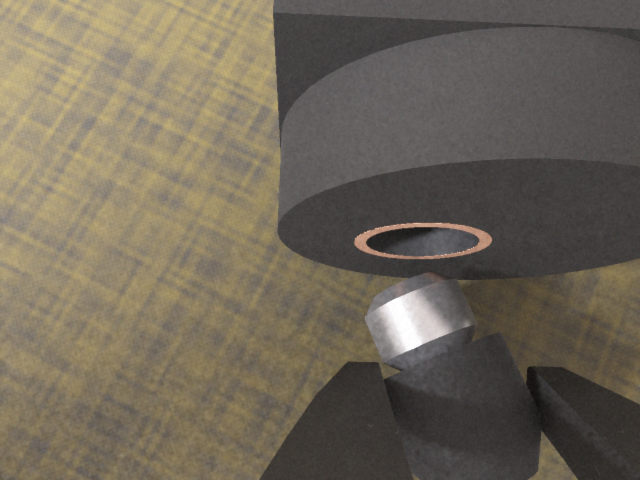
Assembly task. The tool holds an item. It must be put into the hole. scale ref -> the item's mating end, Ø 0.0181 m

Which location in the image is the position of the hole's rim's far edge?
[421, 256]

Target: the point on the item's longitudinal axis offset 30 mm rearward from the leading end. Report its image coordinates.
[476, 447]

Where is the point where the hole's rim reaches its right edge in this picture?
[479, 241]

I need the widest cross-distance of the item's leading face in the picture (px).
69 px

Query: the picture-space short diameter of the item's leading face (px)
11 px

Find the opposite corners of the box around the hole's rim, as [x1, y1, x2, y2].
[365, 226, 479, 256]

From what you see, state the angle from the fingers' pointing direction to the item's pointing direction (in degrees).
65.8°

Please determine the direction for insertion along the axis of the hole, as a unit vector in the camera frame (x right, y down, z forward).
[0.02, -0.96, 0.27]

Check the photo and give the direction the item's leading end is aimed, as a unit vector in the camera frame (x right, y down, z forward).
[-0.37, -0.89, 0.28]

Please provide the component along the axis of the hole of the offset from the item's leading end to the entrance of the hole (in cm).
0.5 cm

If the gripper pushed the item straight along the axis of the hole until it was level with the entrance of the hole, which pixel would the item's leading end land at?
[404, 261]

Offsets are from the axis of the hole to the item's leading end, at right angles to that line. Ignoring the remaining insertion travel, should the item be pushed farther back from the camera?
No.

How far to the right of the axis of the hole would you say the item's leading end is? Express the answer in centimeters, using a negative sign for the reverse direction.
-0.3

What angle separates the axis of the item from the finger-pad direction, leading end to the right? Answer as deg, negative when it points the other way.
-22.9

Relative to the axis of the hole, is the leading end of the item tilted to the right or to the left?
Left

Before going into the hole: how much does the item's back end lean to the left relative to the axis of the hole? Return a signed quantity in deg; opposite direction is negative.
-22.9
